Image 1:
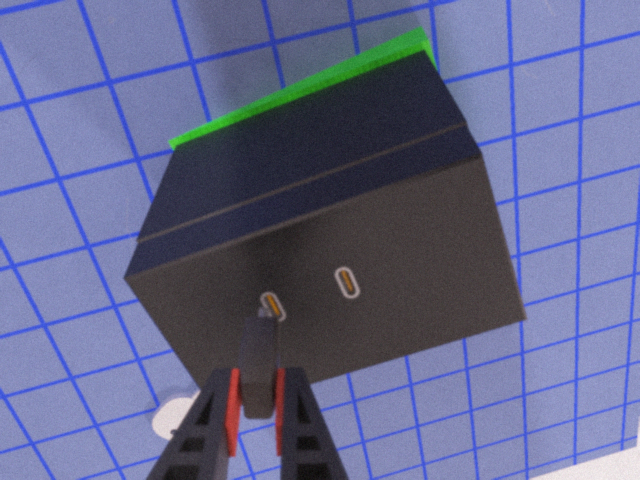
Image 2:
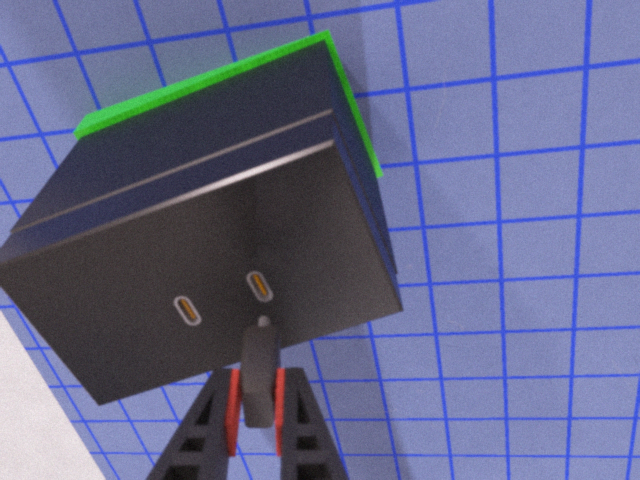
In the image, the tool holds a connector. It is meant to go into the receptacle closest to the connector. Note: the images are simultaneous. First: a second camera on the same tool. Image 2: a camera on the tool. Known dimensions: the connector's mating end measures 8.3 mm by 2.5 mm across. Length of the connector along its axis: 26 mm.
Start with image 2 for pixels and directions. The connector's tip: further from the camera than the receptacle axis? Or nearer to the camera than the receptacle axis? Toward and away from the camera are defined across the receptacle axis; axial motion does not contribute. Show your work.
Image 2: tip at (264, 328), receptacle at (259, 286)
Image 1: tip at (264, 319), receptacle at (273, 307)
Let g be the gap along the axis, d the offset away from image 2's camera, and s the offset to the right in image 2
s ≈ 2.1 mm
In image 2 it looks 10.1 mm out along the axis: 0.6 g + 0.8 d - 0.01 s = 10.1
In image 1 it looks 3.2 mm out along the axis: 0.62 g - 0.79 d - 0.02 s = 3.2
Solving: g = 10.9 mm, d = 4.5 mm
Answer: further
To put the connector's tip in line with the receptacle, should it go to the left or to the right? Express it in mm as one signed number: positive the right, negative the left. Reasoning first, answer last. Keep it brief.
Tip at (264, 328), receptacle at (259, 286)
Gap along the axis ≈ 10.9 mm
Pushed straight in, it lands at (266, 301)
Its miss has a component of 8.2 px to the right
Scale that way ≈ 3.89 px/mm
Offset = 8.2 / 3.89 = 2.1 mm
Answer: -2.1
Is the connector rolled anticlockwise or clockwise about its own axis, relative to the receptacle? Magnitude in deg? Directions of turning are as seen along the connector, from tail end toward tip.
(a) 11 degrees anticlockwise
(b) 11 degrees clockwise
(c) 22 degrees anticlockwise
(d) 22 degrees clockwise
d
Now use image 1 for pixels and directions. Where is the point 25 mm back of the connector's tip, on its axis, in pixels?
(257, 396)
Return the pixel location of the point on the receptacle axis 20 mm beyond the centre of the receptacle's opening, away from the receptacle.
(269, 360)
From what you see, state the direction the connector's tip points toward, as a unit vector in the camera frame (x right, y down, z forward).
[-0.02, -0.53, 0.85]
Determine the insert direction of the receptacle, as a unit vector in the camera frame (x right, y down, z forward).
[-0.02, -0.53, 0.85]
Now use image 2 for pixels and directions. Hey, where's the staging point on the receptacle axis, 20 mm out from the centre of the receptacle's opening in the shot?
(254, 338)
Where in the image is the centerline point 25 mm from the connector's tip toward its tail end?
(258, 405)
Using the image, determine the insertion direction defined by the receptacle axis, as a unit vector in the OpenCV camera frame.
[-0.02, -0.53, 0.85]
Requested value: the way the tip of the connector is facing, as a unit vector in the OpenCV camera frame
[-0.02, -0.53, 0.85]
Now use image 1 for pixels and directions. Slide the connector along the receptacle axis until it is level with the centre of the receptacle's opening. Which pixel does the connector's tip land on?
(266, 292)
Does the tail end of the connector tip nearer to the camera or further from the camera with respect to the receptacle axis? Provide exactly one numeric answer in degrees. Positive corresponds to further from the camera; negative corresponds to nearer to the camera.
0
